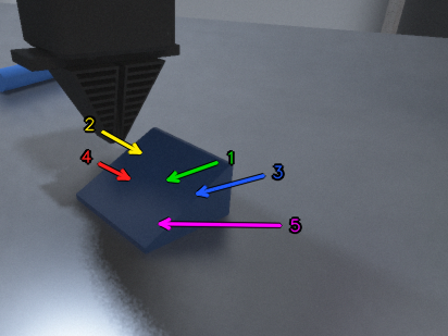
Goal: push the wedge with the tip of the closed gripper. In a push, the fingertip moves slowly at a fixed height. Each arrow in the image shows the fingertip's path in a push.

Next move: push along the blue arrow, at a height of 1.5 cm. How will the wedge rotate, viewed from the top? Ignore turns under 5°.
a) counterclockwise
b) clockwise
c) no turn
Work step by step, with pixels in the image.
The push goes from [263, 175] to [197, 193].
In the image, it goes mostly left.
The center of mass is at [162, 186]. Projected to the push's height, it's at [162, 176].
The push's line passes below the center of mass.
Pushing left, below the center of mass, turns it clockwise.
Answer: b
